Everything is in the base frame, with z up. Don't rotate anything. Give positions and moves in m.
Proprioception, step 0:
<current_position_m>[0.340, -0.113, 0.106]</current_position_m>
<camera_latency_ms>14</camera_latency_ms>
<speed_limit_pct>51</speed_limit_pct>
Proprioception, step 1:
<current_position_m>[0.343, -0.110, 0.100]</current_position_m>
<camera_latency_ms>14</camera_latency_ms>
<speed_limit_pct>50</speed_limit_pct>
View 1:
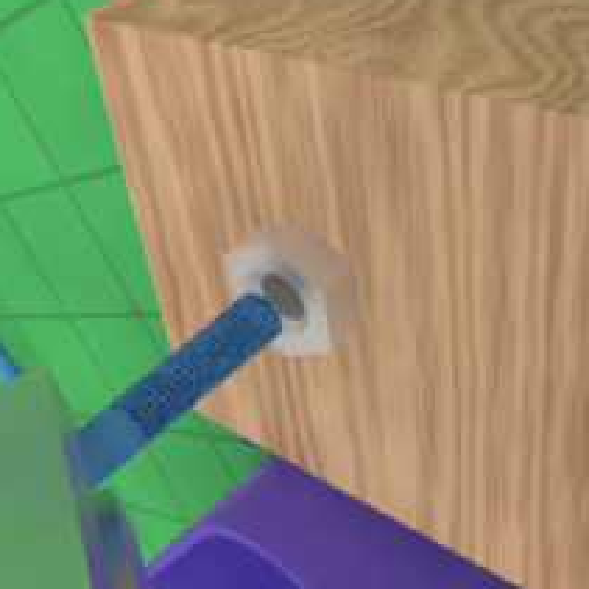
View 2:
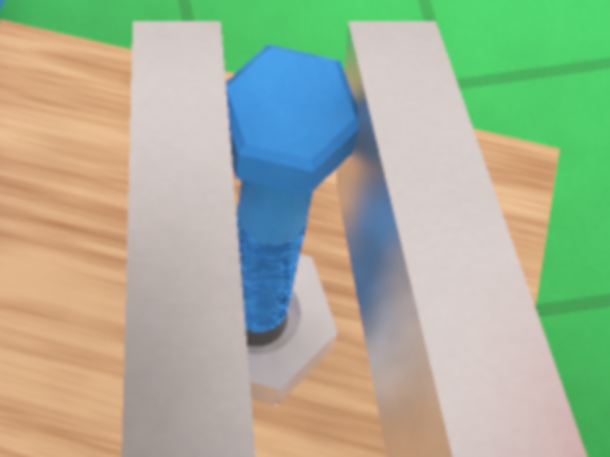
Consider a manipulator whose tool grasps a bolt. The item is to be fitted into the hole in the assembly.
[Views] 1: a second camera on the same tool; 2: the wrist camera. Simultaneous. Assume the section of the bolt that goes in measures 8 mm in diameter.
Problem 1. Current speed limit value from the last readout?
50%
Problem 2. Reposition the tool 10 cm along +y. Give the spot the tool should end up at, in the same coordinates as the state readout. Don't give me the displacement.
[0.343, -0.010, 0.100]
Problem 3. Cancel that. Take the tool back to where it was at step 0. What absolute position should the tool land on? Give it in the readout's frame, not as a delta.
[0.340, -0.113, 0.106]
